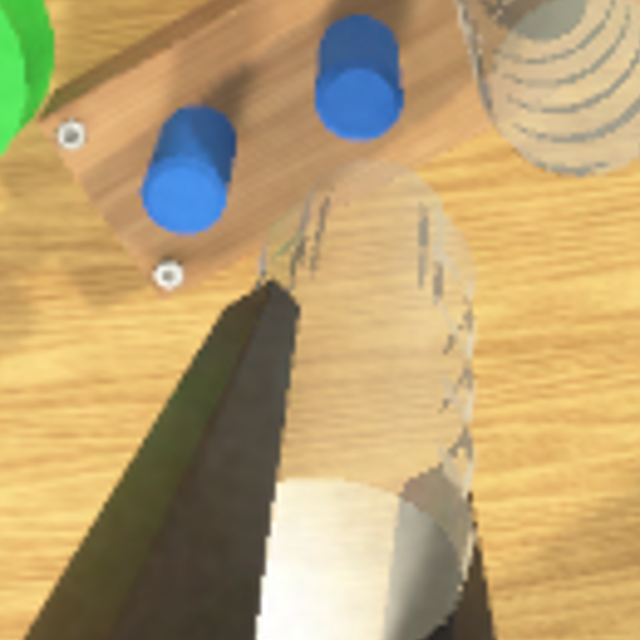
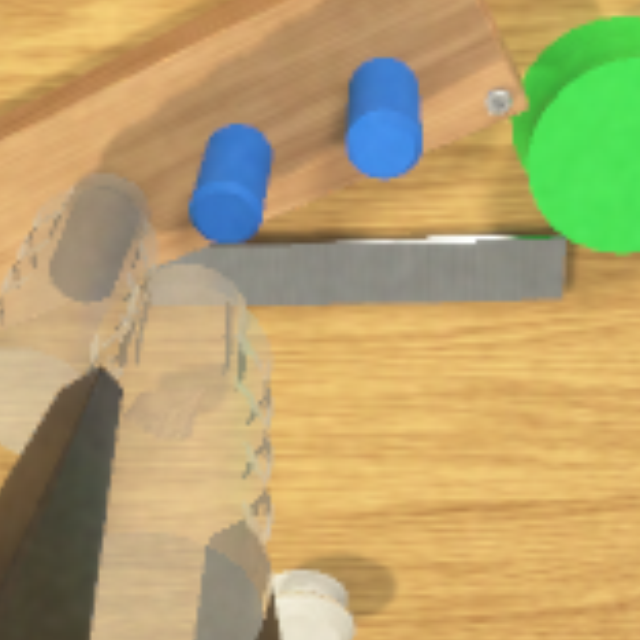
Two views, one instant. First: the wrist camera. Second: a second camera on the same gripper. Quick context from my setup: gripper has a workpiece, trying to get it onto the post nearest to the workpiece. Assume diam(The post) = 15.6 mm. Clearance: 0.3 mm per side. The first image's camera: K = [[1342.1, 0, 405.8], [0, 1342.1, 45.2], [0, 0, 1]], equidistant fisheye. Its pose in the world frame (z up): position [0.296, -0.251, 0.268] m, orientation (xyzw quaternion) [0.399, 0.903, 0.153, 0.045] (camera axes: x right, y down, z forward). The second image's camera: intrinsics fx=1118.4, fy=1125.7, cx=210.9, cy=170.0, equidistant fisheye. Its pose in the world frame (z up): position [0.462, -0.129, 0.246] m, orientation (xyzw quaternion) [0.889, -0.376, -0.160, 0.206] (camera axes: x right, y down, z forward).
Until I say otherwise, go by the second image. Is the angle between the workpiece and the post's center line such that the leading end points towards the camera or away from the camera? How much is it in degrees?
Away, 6.5°
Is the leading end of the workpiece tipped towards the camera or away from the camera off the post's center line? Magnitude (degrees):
Away, 6.5°
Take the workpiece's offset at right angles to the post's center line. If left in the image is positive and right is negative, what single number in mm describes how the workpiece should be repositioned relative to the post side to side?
-3 mm
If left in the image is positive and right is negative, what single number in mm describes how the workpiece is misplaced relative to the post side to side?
+3 mm
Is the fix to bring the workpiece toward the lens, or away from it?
Away from the lens, 3 mm.
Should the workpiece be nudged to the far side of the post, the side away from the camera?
Yes
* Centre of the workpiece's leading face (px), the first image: (373, 221)
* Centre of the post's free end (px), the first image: (359, 103)
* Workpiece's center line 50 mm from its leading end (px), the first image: (345, 442)
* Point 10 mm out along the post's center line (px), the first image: (359, 124)
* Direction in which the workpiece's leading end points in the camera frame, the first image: [0.05, -0.40, 0.91]
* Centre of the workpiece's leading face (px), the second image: (187, 316)
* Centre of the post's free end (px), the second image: (224, 217)
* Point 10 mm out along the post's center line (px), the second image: (218, 243)
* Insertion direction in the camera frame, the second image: [0.13, -0.49, 0.86]
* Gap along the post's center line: 40 mm
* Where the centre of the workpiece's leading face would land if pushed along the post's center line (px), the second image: (215, 201)
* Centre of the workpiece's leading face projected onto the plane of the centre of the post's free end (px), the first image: (369, 123)
